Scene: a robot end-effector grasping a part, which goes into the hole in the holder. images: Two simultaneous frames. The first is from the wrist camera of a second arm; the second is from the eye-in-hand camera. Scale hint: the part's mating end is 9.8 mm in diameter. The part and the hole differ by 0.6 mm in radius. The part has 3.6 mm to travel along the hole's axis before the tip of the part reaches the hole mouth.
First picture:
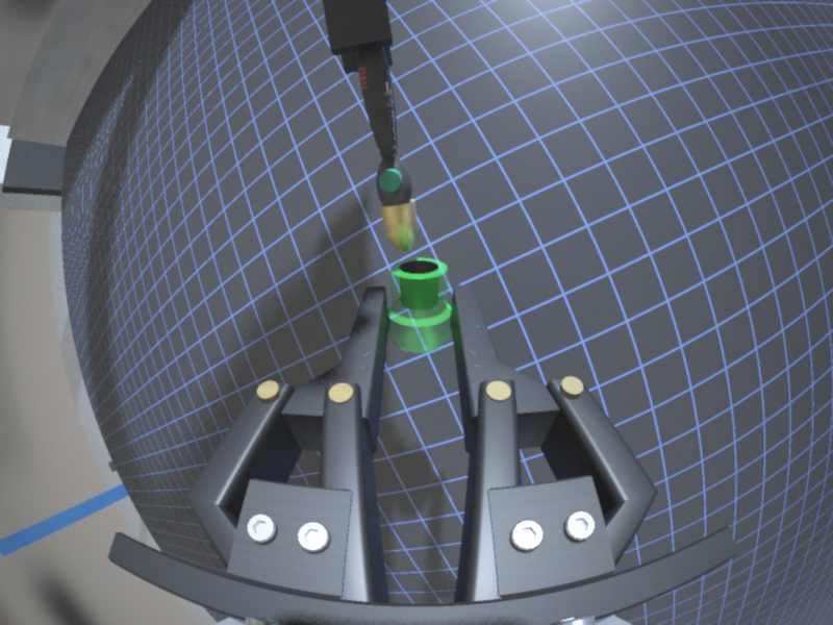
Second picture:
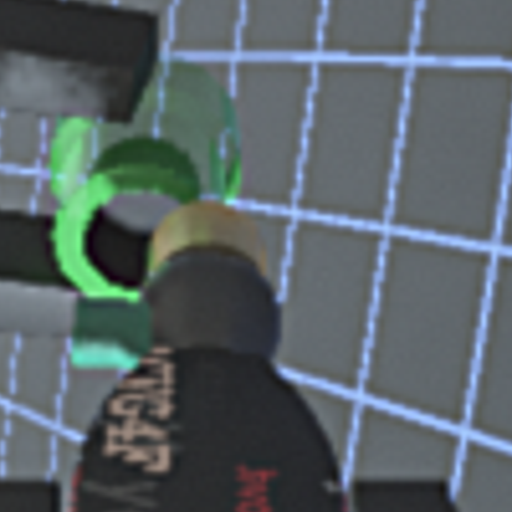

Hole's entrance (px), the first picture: (418, 266)
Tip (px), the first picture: (404, 248)
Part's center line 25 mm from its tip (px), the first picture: (390, 163)
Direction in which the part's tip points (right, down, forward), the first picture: [0.14, 0.87, 0.48]
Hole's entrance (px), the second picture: (140, 242)
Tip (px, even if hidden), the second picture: (208, 228)
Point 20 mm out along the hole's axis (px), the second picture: (133, 368)
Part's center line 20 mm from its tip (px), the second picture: (207, 331)
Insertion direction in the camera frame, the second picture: [0.02, -0.70, 0.72]
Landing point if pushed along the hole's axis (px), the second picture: (207, 208)
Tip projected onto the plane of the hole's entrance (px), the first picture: (404, 260)
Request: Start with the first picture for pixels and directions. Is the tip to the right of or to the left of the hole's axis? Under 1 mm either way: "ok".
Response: Left
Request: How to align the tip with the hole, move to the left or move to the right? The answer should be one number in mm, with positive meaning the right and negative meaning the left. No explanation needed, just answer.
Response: +3.9
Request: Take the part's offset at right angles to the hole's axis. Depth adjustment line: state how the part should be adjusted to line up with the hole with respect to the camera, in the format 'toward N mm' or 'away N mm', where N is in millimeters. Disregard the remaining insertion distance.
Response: toward 6.0 mm
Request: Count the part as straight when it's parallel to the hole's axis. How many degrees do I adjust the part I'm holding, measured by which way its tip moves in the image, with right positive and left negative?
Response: -6.8°
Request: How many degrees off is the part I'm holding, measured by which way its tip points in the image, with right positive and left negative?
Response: 6.8°
